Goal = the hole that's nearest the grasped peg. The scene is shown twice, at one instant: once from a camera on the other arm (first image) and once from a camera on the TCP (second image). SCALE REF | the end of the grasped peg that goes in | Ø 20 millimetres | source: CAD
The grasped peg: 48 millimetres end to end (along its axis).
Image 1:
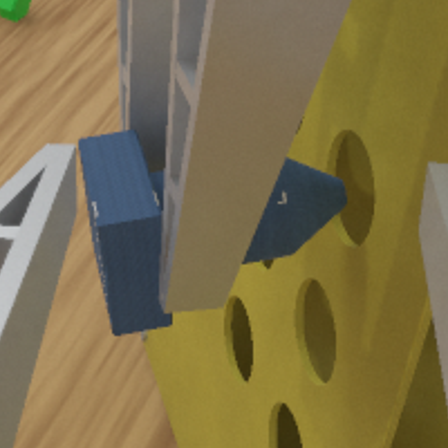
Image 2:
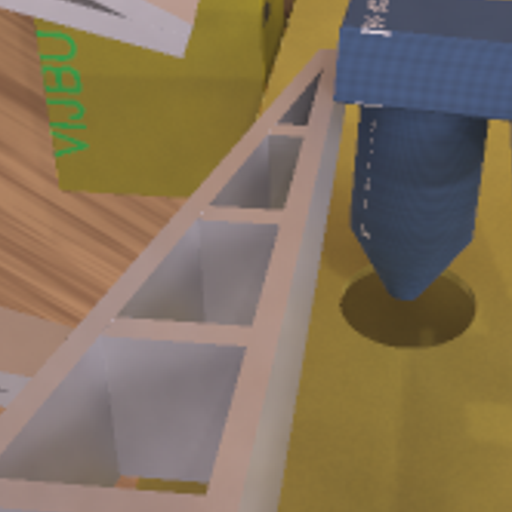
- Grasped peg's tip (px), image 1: (342,192)
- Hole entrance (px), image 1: (349,188)
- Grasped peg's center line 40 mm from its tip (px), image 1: (135,229)
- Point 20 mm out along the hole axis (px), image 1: (249,195)
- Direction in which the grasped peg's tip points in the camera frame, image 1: [0.98, -0.17, 0.10]
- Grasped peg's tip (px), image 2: (403,292)
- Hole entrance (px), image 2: (407,301)
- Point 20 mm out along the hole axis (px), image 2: (412,201)
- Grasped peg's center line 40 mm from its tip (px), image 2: (430,61)
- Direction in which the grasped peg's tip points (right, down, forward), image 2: [-0.08, 0.94, 0.33]
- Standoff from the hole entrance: 1.6 mm
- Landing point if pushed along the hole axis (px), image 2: (403,299)
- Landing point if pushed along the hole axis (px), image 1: (350,192)
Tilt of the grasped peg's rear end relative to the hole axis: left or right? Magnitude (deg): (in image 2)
Right, 3°
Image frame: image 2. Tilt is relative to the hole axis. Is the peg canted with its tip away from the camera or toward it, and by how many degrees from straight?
Tip toward the camera, 10°
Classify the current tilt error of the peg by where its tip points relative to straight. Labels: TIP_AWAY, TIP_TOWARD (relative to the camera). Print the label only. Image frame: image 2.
TIP_TOWARD
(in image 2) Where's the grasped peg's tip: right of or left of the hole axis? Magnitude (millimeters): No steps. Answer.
Left, 0.7 mm
